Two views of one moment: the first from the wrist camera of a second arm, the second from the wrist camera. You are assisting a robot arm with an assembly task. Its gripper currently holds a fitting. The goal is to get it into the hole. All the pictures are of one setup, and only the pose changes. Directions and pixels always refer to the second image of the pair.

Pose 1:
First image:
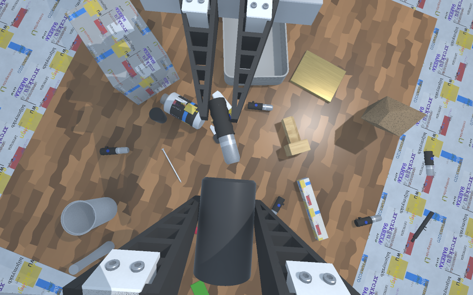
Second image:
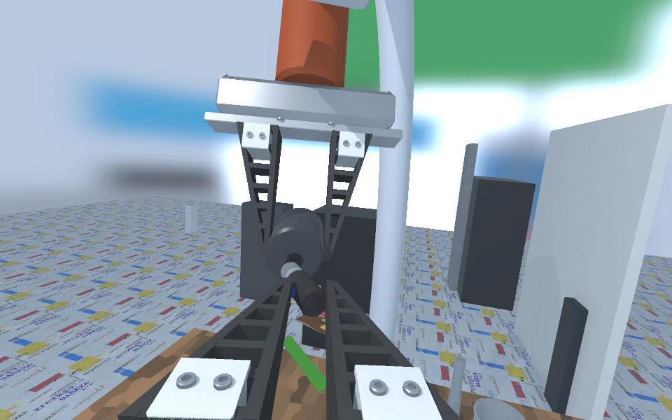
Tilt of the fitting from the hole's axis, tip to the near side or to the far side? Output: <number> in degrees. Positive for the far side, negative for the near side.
7
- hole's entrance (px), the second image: (294, 262)

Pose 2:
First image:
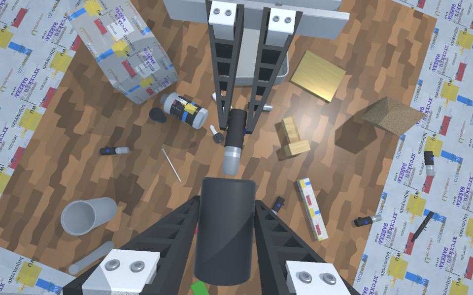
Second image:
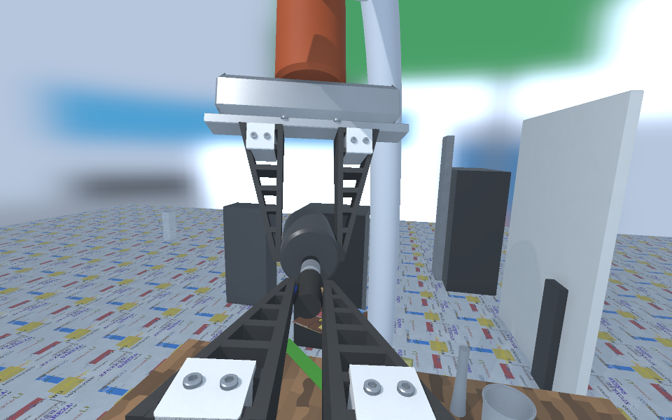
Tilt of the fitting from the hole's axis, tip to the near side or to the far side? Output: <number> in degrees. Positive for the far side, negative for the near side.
1
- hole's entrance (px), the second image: (310, 264)

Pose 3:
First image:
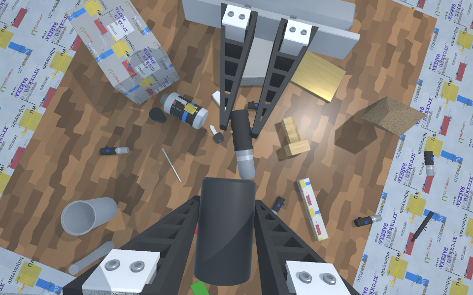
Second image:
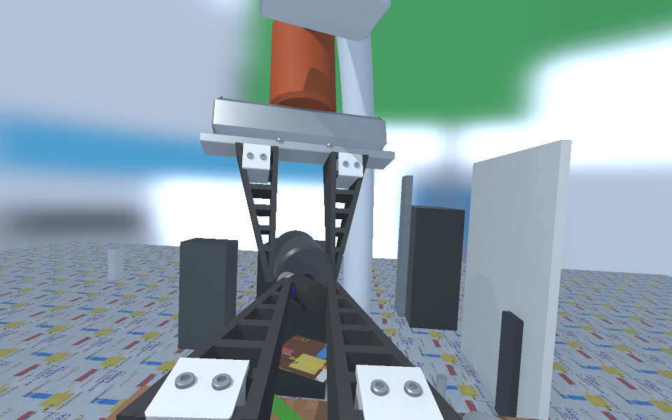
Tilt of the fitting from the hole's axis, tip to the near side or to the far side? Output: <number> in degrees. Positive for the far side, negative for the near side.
3
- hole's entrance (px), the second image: (306, 283)

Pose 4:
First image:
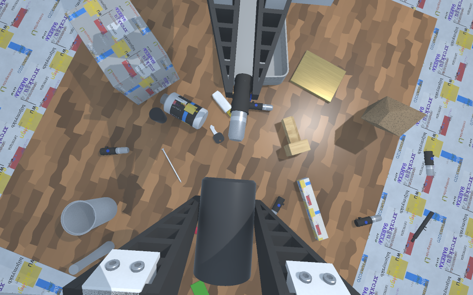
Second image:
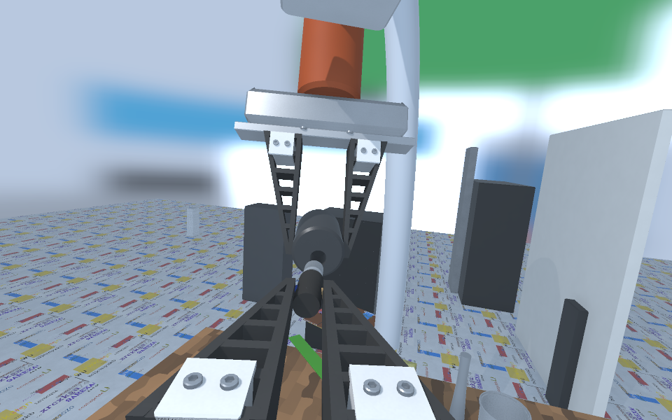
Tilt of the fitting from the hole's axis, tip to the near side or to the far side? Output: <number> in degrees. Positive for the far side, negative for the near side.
1
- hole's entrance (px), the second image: (318, 258)

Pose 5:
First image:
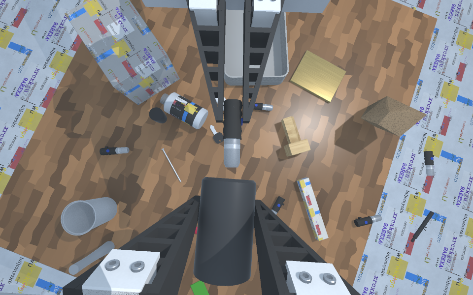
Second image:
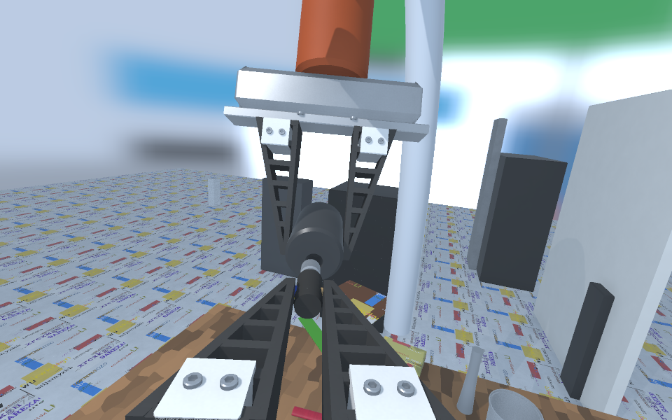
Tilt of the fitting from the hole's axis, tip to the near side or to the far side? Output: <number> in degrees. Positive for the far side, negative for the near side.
5
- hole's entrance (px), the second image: (313, 262)
